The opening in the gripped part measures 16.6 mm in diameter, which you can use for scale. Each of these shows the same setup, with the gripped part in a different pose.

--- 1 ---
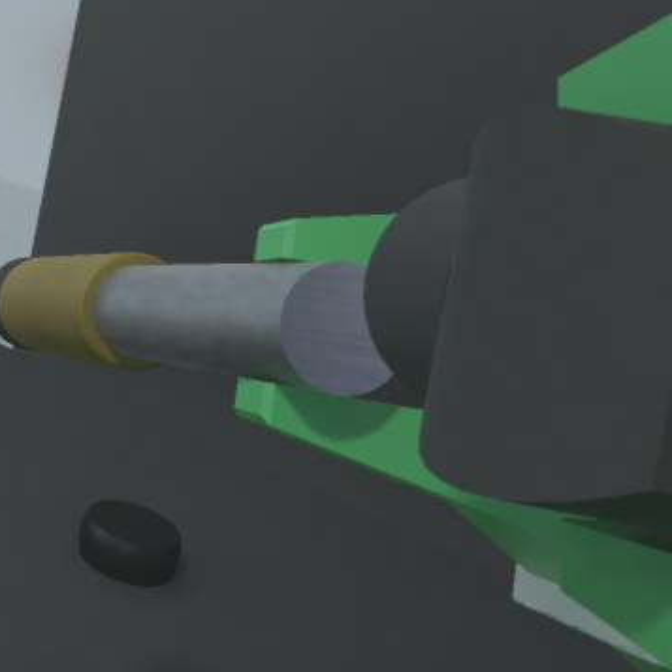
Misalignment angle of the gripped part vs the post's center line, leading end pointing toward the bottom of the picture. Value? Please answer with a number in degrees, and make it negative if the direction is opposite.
-5
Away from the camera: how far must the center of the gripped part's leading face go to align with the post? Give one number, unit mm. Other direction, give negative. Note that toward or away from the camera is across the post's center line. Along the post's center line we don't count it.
+3.3

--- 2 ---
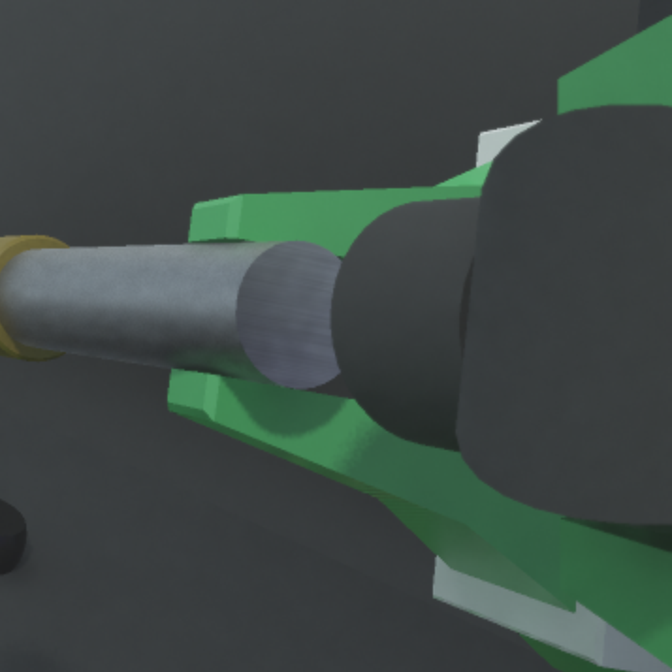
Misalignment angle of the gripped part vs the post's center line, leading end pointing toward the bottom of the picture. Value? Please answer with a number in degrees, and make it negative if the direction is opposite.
0
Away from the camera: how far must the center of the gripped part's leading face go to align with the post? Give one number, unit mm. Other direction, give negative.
-0.4

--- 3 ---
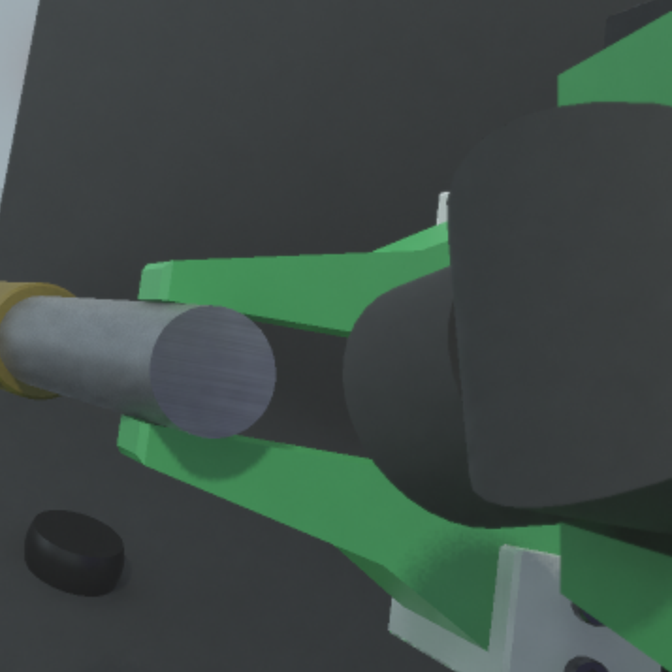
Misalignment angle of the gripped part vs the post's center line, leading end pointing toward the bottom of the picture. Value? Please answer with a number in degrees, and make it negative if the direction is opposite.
+16
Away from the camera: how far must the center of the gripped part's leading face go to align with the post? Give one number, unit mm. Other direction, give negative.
-6.7

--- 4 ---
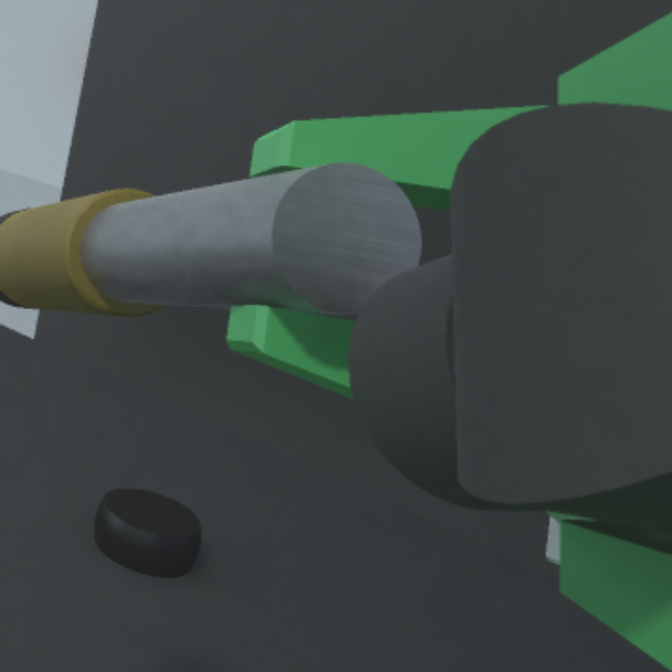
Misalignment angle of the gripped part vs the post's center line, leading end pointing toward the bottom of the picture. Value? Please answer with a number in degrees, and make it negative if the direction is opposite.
+12
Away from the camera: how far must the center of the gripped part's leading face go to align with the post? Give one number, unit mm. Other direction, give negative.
-4.4

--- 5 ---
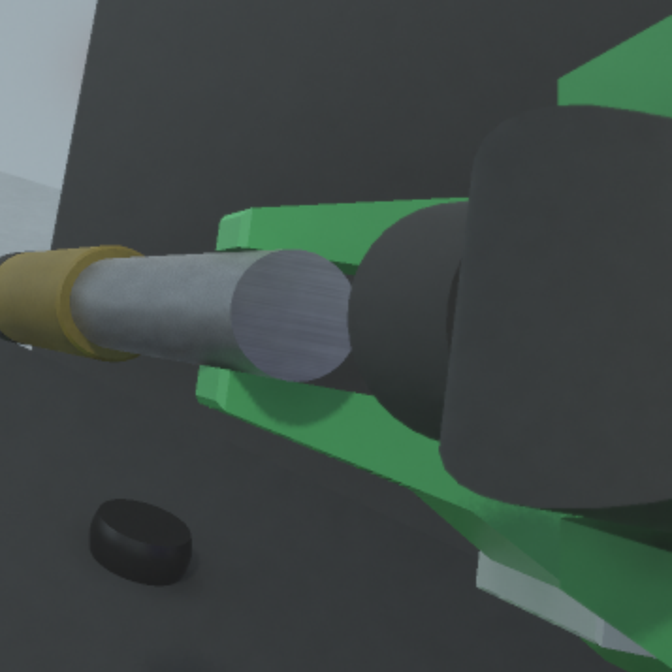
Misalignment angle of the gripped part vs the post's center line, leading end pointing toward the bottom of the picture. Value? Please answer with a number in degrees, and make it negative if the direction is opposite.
0
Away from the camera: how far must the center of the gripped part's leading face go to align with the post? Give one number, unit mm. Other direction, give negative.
+0.1

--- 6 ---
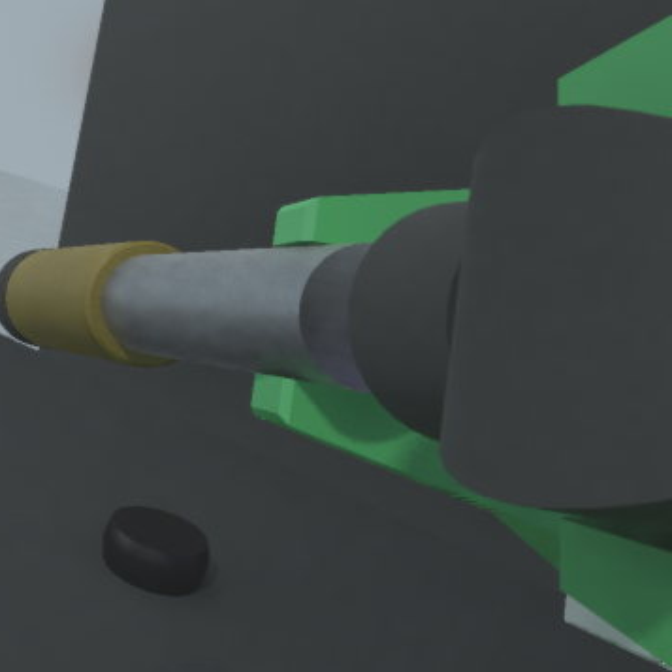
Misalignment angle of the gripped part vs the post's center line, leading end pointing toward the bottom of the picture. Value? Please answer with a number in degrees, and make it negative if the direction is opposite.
0
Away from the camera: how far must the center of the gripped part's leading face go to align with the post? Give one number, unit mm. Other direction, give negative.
0.0

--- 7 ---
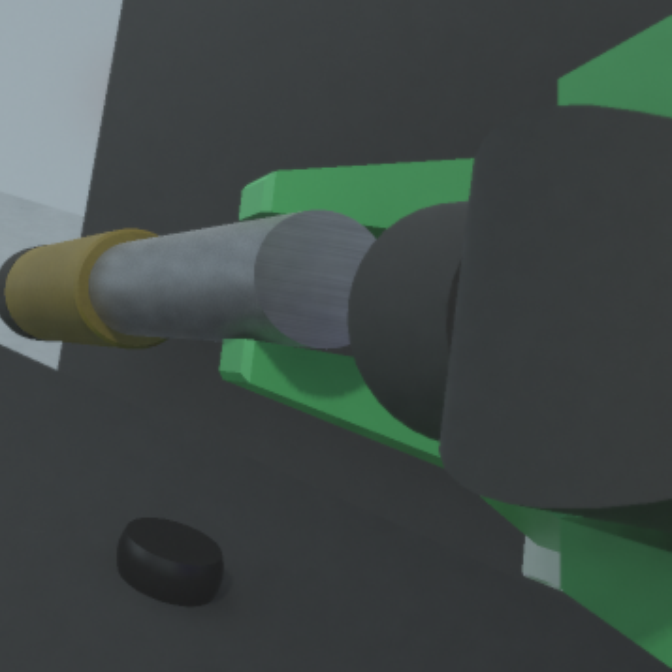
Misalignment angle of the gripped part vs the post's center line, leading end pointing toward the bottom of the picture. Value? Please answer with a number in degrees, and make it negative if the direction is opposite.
-2
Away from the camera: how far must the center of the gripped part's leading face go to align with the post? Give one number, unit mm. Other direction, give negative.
-0.7
